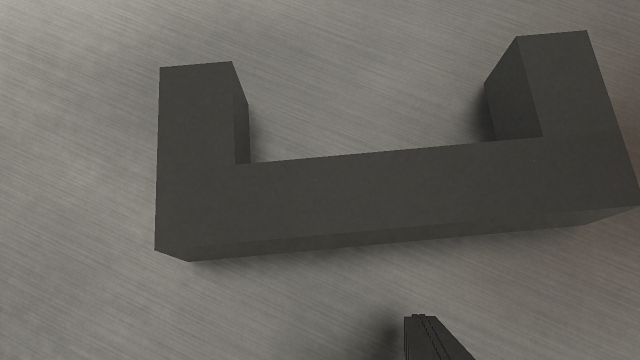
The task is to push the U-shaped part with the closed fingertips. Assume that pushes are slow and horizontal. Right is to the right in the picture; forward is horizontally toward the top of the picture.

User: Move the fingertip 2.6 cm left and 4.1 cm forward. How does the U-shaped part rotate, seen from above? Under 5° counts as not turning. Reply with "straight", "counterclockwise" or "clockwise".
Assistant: clockwise

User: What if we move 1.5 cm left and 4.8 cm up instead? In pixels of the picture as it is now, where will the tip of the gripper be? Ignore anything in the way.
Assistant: (387, 343)

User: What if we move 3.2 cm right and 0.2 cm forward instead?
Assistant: (533, 320)

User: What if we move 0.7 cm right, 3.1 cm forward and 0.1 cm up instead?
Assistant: (436, 218)

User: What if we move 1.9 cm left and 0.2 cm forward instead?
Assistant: (347, 321)

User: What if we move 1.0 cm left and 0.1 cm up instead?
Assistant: (381, 330)

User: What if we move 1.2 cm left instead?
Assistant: (373, 329)
